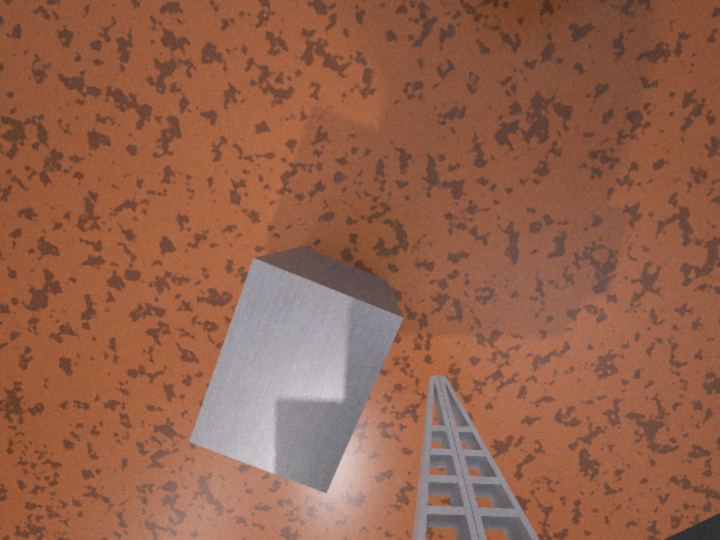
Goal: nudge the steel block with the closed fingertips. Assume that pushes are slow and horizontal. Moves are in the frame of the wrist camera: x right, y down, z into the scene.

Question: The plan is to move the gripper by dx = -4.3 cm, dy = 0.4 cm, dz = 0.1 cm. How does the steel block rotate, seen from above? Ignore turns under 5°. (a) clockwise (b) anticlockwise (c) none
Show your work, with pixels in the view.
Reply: The push goes from (437, 378) to (331, 385).
In the view, it goes mostly left.
The center of mass is at (311, 342). Projected to the push's height, it's at (317, 330).
The push's line passes below the center of mass.
Pushing left, below the center of mass, turns it clockwise.
Answer: a

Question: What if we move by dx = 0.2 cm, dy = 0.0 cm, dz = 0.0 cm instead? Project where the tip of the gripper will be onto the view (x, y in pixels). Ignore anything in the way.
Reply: (441, 378)
